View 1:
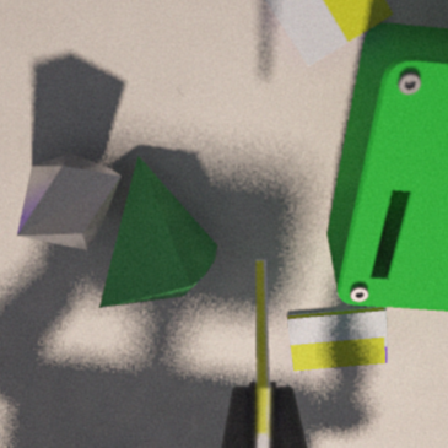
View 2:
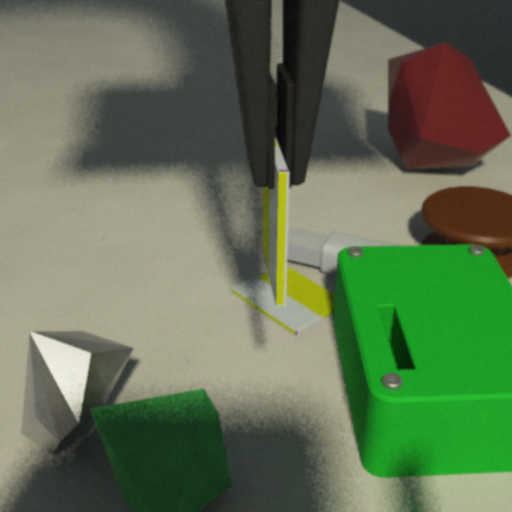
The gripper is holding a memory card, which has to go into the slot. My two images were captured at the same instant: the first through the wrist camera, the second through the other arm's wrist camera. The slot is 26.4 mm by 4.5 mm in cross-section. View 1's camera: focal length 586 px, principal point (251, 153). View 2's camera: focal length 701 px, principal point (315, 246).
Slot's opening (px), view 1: (390, 236)
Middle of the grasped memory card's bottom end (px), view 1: (260, 302)
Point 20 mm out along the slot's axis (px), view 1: (409, 292)
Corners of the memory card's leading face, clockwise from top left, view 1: (255, 258), (266, 258), (264, 342), (255, 342)
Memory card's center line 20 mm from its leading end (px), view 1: (261, 378)
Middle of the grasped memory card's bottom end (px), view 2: (273, 277)
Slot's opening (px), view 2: (395, 335)
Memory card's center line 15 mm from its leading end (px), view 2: (274, 220)
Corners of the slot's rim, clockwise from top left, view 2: (378, 305), (394, 305), (415, 368), (397, 369)
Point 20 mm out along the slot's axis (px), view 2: (404, 269)
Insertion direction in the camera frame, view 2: [-0.04, 0.86, 0.51]
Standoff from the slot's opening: 21 mm
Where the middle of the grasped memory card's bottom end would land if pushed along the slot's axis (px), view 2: (272, 350)
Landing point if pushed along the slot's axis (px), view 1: (259, 242)
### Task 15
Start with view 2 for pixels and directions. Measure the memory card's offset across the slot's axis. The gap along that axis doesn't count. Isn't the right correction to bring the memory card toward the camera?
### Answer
No
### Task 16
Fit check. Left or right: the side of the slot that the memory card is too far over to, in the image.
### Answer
Left
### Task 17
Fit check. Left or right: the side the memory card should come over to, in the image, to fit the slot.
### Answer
Right
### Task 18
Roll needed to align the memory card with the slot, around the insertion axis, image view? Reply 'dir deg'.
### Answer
cw 5
